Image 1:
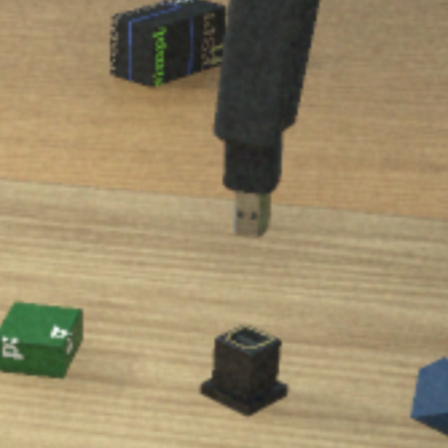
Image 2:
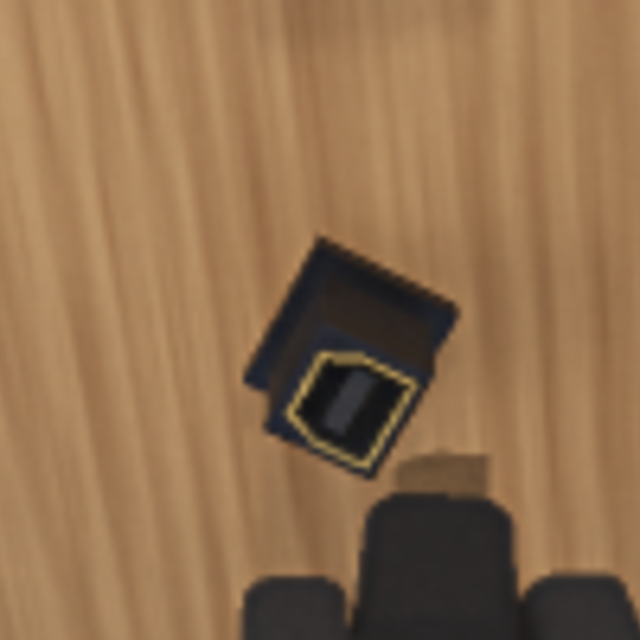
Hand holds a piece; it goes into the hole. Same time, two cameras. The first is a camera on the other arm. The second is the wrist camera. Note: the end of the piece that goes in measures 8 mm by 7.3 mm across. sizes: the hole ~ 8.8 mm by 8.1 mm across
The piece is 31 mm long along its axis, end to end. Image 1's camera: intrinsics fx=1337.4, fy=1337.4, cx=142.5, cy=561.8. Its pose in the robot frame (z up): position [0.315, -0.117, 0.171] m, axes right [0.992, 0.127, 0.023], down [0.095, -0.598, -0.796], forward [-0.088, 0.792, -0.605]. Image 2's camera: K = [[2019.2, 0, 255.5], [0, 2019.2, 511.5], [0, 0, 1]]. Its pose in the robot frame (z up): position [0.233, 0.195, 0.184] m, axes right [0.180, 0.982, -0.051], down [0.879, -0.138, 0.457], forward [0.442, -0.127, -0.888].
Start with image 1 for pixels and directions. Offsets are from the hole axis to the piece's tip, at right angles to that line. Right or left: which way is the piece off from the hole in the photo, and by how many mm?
Left, 1.5 mm
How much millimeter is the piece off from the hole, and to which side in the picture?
1.5 mm to the left
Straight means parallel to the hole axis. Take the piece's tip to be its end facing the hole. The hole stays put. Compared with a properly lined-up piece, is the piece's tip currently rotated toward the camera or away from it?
The tip is rotated 3° away from the camera.
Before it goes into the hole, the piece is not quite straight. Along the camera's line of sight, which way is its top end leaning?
Toward the camera
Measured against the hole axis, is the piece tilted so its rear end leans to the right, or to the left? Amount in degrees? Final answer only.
2 deg left
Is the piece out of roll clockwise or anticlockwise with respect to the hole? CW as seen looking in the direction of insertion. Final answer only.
anticlockwise
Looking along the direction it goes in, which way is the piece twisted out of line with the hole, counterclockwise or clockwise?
It's twisted 26° counterclockwise out of line.
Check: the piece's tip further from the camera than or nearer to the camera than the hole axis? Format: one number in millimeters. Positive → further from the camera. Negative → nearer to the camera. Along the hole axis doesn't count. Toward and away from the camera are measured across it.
8.0
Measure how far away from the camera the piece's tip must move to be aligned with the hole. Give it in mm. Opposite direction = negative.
-8.0
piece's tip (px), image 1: x=249, y=231
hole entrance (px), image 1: x=248, y=338
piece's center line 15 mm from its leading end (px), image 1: x=252, y=171
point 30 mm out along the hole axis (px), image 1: x=257, y=222
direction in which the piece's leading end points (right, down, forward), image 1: [0.01, 0.77, 0.64]
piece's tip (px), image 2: x=440, y=497
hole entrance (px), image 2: x=348, y=405
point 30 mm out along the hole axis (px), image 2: x=343, y=564
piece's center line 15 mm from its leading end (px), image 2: x=436, y=585
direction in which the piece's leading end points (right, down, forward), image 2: [0.10, -0.44, 0.89]
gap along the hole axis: 24.4 mm
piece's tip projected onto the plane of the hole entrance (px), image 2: x=432, y=374
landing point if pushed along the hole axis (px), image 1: x=243, y=322
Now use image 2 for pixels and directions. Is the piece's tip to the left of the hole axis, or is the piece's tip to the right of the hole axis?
right
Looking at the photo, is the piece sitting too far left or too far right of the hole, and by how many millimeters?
Too far right, 7.7 mm
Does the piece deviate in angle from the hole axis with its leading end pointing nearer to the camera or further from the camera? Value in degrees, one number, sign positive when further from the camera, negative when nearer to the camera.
1
